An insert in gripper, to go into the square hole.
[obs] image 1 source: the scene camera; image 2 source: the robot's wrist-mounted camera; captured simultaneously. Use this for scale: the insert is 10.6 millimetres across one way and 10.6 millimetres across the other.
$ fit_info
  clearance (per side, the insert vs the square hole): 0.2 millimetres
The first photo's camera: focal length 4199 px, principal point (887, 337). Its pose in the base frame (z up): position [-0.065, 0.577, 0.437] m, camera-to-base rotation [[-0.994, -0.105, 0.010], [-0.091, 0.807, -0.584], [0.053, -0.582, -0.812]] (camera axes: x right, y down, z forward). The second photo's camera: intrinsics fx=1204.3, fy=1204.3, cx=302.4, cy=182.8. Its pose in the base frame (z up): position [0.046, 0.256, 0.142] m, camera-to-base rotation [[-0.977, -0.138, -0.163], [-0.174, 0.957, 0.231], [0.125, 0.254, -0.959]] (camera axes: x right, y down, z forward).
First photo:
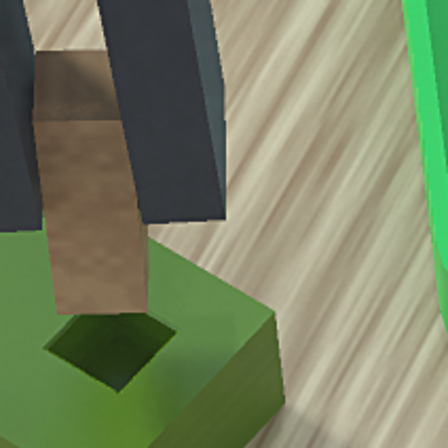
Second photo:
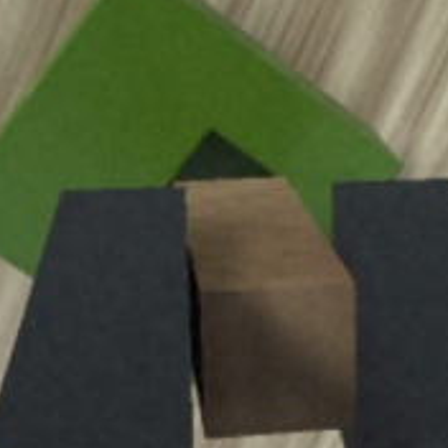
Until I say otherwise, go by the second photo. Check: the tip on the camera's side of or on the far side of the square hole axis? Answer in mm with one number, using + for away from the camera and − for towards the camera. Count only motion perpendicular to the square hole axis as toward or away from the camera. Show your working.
The second photo: tip at (231, 233), square hole at (222, 200)
The first photo: tip at (103, 278), square hole at (112, 338)
Let g be the gap along the axis, d the offset away from the second photo's camera, and s the offset to the right in the second photo
s ≈ 0.2 mm
In the second photo it looks 3.2 mm out along the axis: 0.27 g + 0.96 d = 3.2
In the first photo it looks 7.2 mm out along the axis: 0.59 g - 0.81 d + 0.04 s = 7.2
Solving: g = 12.1 mm, d = -0.1 mm
Answer: -0.1

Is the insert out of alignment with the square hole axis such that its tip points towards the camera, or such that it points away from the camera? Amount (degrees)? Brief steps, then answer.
If it were straight, the insert would be seen about 18° from end-on
It's seen about 16° from end-on
Its tail end leans 18 - 16 = 2° towards the camera, so its tip points away from the camera
Answer: away, 2°

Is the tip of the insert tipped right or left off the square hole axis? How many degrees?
left, 2°

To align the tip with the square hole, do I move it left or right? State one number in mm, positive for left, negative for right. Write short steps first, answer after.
Tip at (231, 233), square hole at (222, 200)
Gap along the axis ≈ 12.1 mm
Pushed straight in, it lands at (223, 199)
Its miss has a component of 1.4 px right
Scale that way ≈ 9.48 px/mm
Offset = 1.4 / 9.48 = 0.1 mm
Answer: 0.1
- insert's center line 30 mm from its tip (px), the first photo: (85, 112)
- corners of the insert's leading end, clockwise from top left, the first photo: (59, 245), (149, 243), (147, 312), (56, 314)
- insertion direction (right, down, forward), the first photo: [-0.05, 0.58, 0.81]
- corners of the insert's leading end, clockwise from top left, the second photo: (174, 181), (284, 176), (286, 282), (178, 288)
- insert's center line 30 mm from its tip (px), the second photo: (271, 338)
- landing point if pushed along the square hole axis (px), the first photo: (113, 337)

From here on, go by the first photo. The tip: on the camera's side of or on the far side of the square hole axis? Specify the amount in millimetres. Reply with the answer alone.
far side, 0.1 mm
